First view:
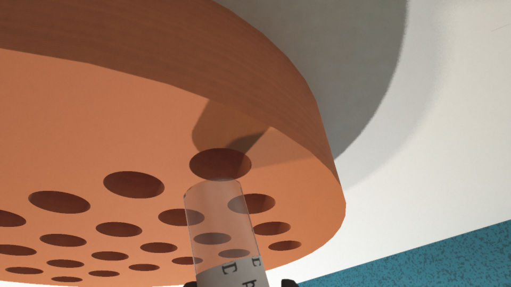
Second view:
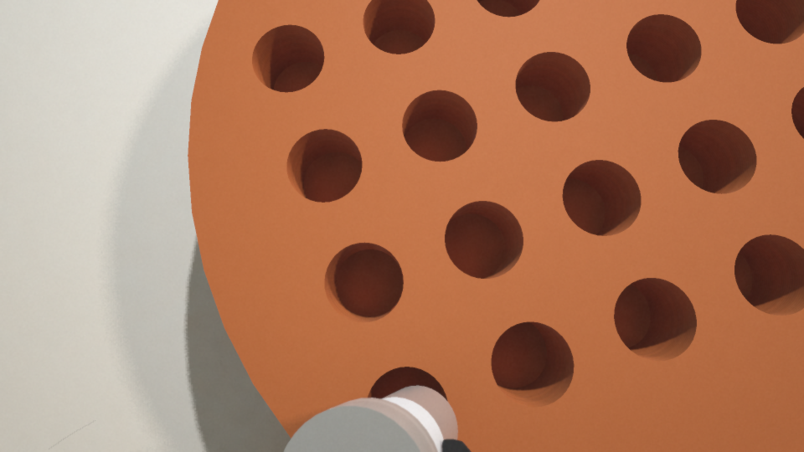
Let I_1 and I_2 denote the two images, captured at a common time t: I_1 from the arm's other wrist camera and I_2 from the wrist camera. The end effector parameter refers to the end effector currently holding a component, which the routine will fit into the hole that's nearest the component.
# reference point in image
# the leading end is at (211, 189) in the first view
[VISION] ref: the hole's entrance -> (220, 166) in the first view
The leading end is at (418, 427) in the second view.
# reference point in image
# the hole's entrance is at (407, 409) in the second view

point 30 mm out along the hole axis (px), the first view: (219, 266)
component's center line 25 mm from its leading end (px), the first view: (232, 280)
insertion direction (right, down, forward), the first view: [-0.06, -0.79, 0.61]
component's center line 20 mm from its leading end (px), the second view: (397, 449)
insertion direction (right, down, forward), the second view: [0.02, 0.15, 0.99]
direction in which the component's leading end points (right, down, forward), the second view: [0.24, 0.26, 0.94]
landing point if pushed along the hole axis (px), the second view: (417, 415)
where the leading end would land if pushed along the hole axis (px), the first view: (212, 164)

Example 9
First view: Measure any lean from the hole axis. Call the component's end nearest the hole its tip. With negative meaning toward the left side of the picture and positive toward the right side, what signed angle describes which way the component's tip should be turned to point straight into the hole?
+13.2°

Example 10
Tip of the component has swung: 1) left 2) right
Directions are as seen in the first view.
1

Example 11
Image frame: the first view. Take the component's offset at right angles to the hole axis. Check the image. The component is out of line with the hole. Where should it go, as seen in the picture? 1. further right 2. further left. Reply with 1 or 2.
1

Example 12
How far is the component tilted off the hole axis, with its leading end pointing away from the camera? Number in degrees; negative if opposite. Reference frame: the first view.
-5.6

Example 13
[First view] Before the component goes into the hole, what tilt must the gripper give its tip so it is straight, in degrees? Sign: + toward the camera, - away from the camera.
-5.6°

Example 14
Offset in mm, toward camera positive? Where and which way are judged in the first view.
1.0 mm

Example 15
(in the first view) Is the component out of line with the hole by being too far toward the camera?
Yes

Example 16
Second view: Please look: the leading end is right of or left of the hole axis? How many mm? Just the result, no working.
right, 2.4 mm

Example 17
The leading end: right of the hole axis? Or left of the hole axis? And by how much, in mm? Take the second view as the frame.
right, 2.4 mm
